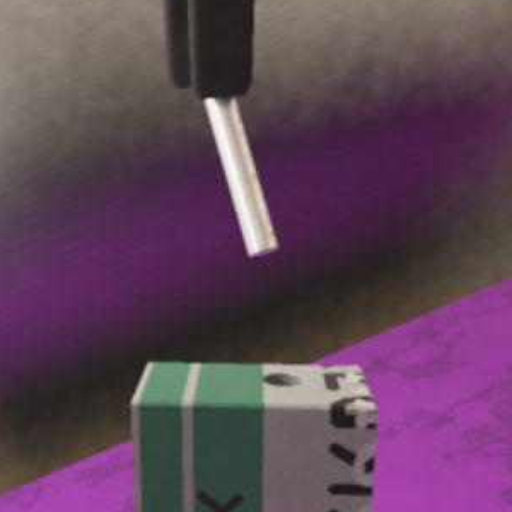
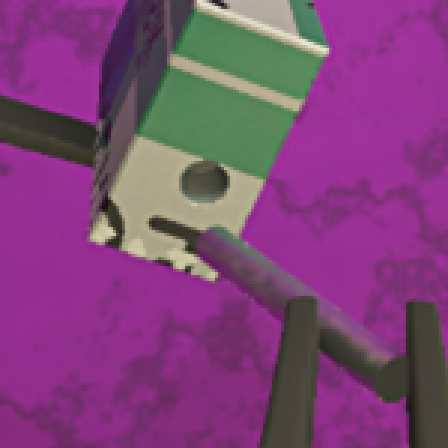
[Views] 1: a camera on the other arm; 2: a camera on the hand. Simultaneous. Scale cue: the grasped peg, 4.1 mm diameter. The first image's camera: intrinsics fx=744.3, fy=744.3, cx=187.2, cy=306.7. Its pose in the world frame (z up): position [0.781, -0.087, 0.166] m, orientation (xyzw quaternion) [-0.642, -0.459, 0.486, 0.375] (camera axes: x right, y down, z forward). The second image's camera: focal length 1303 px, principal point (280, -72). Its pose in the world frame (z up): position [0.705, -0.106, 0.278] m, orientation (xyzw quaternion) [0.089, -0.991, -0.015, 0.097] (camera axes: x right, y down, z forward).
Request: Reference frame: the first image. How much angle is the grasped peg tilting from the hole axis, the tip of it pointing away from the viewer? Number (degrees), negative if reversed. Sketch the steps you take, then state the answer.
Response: If it were straight, the grasped peg would be seen about 79° from end-on
It's seen about 99° from end-on
Its tail end leans 99 - 79 = 20° away from the viewer, so its tip points toward the viewer
Answer: -20
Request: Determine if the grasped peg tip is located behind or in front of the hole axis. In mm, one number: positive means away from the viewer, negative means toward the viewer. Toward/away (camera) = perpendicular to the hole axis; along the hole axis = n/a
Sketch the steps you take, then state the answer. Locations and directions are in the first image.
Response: The first image: tip at (263, 251), hole at (283, 379)
The second image: tip at (213, 244), hole at (204, 183)
Let g be the gap along the axis, d the offset away from the first image's camera, and s the offset to the right in the first image
s ≈ -3.1 mm
In the first image it looks 17.6 mm out along the axis: 0.94 g + 0.35 d + 0.01 s = 17.6
In the second image it looks 0.4 mm across the axis (right is positive): 0.87 d - 0.5 s = 0.4
Solving: g = 19.2 mm, d = -1.3 mm
Answer: -1.3
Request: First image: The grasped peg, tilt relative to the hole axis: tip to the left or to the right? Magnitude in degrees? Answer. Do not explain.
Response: right, 17°
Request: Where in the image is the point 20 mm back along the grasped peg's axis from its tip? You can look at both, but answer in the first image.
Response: (225, 118)
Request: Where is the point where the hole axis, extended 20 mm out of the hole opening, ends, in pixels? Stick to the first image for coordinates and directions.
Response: (286, 245)
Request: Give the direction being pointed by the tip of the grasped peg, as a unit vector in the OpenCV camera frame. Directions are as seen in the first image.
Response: [0.26, 0.96, -0.12]
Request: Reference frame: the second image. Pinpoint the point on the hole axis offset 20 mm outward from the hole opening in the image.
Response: (213, 276)
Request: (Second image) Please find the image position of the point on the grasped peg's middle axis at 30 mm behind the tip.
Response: (379, 367)
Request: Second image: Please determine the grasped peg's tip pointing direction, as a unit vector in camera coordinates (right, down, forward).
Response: [-0.51, -0.14, 0.85]
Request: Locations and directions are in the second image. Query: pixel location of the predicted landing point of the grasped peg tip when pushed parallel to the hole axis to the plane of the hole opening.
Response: (205, 157)
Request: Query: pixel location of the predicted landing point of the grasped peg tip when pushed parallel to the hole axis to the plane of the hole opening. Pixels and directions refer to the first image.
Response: (261, 381)
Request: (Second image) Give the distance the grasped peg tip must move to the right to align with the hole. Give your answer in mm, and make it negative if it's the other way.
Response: -0.4
